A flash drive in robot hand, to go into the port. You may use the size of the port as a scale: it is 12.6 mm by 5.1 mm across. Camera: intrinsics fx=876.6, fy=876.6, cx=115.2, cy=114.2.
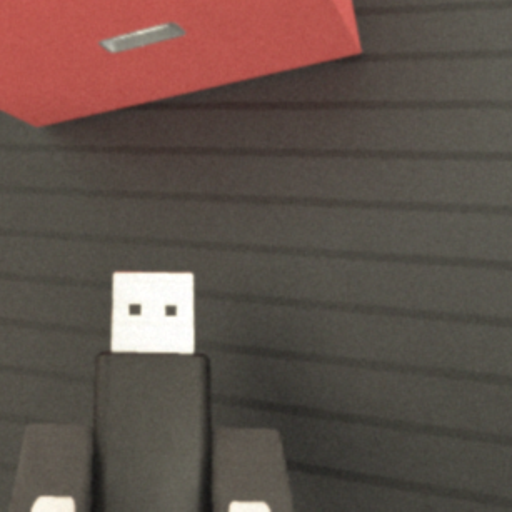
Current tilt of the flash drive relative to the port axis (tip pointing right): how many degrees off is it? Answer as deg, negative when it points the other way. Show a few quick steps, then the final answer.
Tip at (153, 275)
30 mm back along its center line: (151, 489)
If it were straight, that would be at (174, 487)
The difference has a component of 22.8 px left
At about 7.13 px/mm, that's 22.8 / 7.13 = 3.2 mm
Its rear end leans asin(3.2 / 30) = 6° that way, so its tip points right
=> 6
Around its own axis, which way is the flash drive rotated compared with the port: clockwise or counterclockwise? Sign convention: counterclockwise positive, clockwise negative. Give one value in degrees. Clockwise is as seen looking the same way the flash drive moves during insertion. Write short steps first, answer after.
Across its tip, its midline runs from (114, 274) to (192, 276)
Matched to the port, that would run from (117, 278) to (190, 272)
So it's rolled about 23° clockwise
=> -23
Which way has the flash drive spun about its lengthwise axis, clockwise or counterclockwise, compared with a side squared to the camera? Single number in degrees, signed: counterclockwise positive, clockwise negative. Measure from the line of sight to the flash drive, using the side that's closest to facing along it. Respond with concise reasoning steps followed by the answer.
Across its tip, its midline runs from (114, 274) to (192, 276)
Square to the camera, that would run from (114, 274) to (192, 276)
So it's rolled about 0°
=> 0
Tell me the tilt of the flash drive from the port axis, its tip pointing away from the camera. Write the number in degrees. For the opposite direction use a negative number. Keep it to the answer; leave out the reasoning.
6
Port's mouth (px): (141, 38)
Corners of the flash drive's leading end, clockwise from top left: (113, 271), (193, 272), (192, 279), (114, 278)
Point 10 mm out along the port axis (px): (148, 95)
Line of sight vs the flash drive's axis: 77 degrees
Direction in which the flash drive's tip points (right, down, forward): [0.03, -0.91, 0.40]
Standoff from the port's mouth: 38.3 mm
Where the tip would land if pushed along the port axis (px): (129, 44)
